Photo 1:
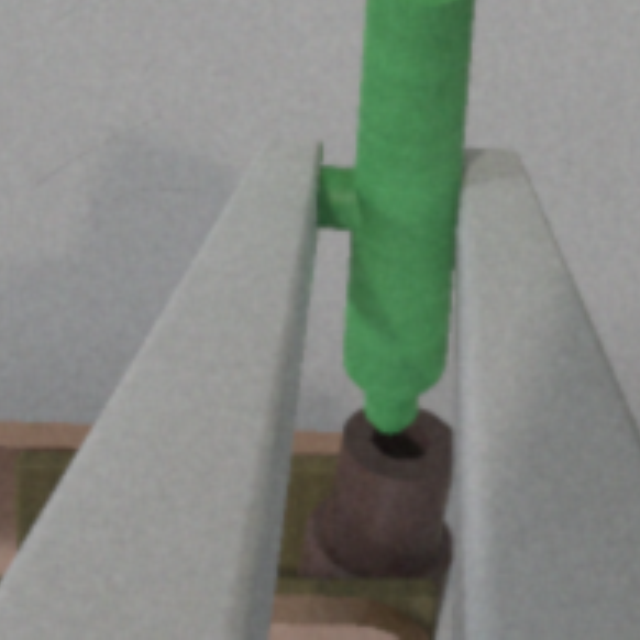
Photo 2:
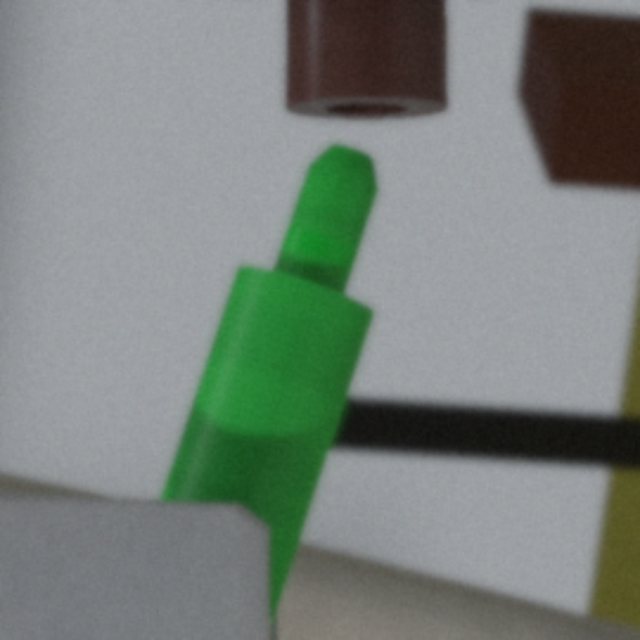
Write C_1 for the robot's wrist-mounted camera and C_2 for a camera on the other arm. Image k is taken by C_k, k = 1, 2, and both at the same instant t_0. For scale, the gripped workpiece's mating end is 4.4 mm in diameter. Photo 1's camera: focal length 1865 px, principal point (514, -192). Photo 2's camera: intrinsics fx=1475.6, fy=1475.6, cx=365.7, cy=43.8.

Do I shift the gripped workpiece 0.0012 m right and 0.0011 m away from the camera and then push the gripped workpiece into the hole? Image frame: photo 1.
Not yet. Tilt the gripped workpiece's tail end 4° right and 19° away from the camera, pivoting on its tip. Then make that move, and guide it straight in.
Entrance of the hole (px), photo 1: (401, 440)
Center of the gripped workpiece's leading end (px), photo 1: (390, 418)
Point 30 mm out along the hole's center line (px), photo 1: (465, 128)
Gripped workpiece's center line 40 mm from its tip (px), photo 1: (415, 79)
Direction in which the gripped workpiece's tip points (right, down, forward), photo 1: [-0.08, 0.79, 0.61]
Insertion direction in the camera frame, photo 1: [-0.19, 0.93, 0.32]
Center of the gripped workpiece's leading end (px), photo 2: (351, 152)
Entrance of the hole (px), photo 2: (366, 109)
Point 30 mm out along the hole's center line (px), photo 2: (369, 632)
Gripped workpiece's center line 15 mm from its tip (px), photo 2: (269, 399)
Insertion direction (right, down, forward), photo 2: [0.00, -0.98, 0.19]
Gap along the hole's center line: 0.0028 m
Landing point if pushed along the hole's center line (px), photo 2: (351, 106)
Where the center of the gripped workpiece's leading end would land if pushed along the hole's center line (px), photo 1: (384, 445)
